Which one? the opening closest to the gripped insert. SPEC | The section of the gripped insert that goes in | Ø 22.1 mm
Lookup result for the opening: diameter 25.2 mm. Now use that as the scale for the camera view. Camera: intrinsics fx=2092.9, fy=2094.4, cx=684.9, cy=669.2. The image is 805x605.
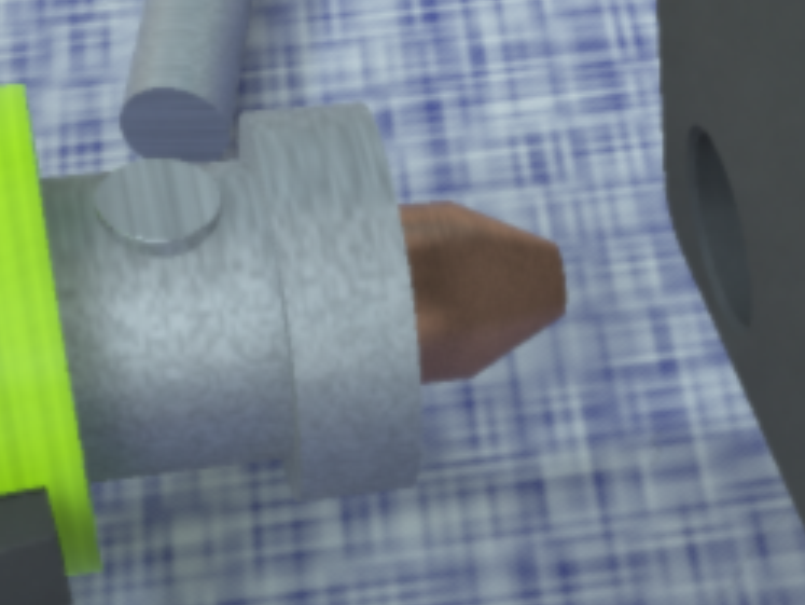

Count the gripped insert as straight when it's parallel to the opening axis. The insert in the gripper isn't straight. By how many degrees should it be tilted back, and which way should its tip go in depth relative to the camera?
4°, tip toward the camera
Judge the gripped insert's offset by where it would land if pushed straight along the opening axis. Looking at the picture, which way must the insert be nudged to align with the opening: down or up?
Up
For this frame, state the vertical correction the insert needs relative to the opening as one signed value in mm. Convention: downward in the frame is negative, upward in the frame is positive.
+1.1 mm
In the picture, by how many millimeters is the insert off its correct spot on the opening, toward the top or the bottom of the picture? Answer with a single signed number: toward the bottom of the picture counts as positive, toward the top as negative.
+1.1 mm
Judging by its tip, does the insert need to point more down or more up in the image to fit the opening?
up
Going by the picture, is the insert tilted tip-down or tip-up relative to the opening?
tip-down
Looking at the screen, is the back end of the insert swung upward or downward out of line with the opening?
upward
